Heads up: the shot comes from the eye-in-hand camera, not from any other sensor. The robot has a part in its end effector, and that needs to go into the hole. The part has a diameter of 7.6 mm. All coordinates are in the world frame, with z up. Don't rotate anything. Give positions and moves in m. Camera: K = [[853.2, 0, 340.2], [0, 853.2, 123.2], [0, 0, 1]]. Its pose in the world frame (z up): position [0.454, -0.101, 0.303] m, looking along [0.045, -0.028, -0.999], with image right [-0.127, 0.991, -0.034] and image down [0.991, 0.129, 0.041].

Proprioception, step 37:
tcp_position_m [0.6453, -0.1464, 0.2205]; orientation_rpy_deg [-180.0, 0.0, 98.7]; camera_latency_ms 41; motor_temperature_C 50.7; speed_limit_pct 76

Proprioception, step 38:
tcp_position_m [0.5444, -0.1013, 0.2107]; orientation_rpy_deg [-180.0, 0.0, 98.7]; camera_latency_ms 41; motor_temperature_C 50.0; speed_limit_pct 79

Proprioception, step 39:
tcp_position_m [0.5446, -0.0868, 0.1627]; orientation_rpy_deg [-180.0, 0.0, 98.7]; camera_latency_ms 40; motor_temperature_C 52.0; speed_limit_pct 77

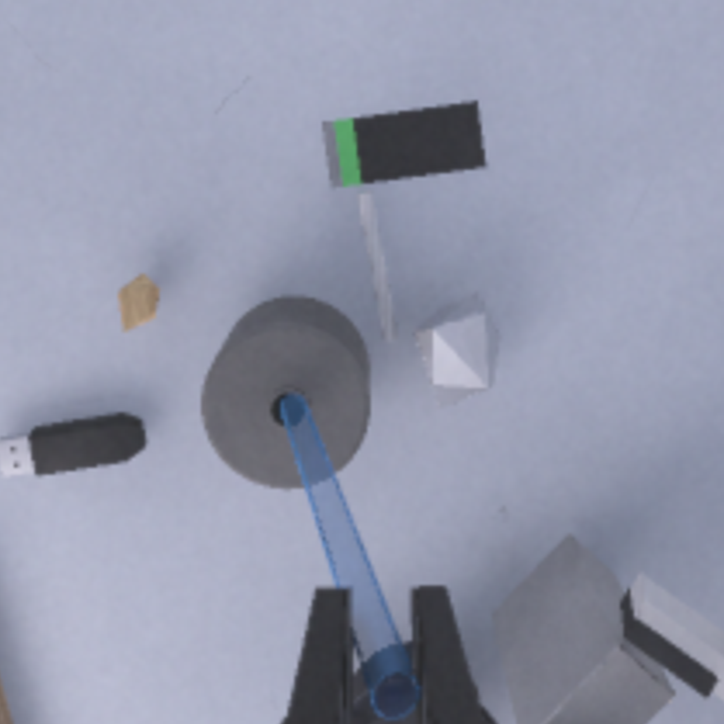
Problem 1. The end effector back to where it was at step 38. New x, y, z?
[0.5444, -0.1013, 0.2107]

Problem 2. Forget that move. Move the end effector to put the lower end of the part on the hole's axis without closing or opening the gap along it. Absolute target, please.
[0.5473, -0.0883, 0.1627]

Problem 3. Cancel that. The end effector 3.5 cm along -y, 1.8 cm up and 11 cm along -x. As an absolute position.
[0.4346, -0.1218, 0.1807]
